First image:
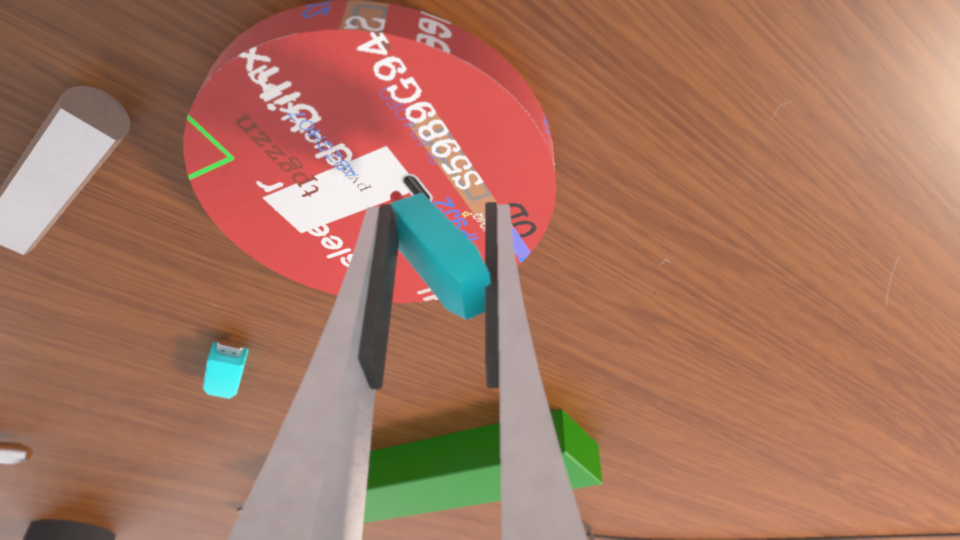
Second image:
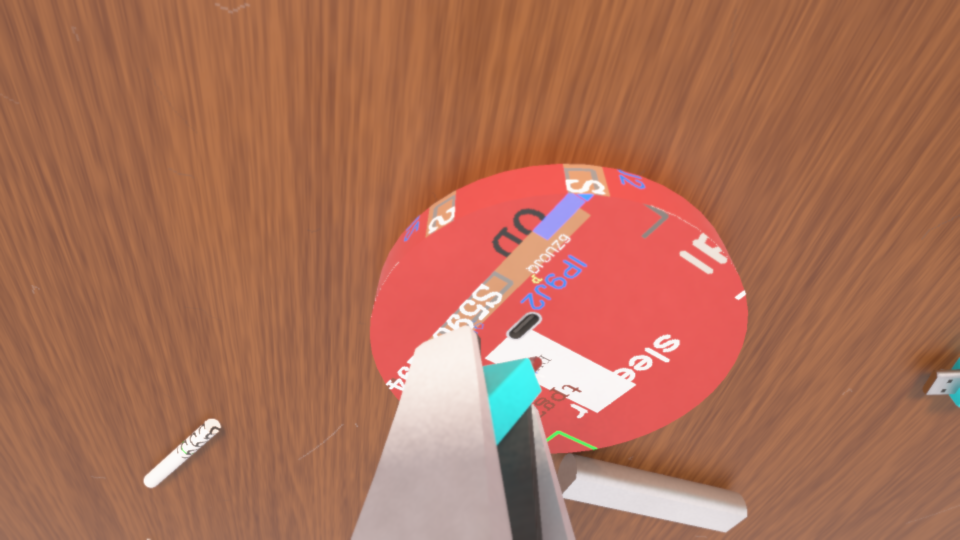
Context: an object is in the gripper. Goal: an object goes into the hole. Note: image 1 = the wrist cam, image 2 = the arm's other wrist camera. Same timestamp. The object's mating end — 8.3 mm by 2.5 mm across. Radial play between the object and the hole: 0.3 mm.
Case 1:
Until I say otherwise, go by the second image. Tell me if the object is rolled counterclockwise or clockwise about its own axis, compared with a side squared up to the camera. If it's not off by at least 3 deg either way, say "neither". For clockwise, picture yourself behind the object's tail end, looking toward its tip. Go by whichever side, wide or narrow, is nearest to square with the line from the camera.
clockwise
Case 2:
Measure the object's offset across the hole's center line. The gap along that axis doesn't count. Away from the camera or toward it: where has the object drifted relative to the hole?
Away from it
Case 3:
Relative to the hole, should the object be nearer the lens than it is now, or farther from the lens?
Nearer
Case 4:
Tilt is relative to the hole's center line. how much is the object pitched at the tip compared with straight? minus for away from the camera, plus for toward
-23.0°
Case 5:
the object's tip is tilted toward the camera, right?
no
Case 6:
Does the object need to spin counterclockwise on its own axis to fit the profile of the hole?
yes
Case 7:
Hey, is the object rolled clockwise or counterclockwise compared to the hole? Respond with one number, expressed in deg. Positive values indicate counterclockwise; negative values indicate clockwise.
-25.1
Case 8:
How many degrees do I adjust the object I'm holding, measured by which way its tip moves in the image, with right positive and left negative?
-25.3°
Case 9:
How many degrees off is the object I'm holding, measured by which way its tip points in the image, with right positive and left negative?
25.3°
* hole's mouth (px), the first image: (416, 189)
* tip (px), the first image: (397, 207)
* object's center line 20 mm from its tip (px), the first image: (436, 250)
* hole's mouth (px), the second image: (523, 326)
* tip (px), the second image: (525, 363)
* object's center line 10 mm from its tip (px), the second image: (505, 384)
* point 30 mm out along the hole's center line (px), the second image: (530, 446)
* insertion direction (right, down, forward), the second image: [0.01, -0.65, 0.76]
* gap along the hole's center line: 7.2 mm
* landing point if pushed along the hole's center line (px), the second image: (524, 338)
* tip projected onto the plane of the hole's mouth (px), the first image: (400, 184)
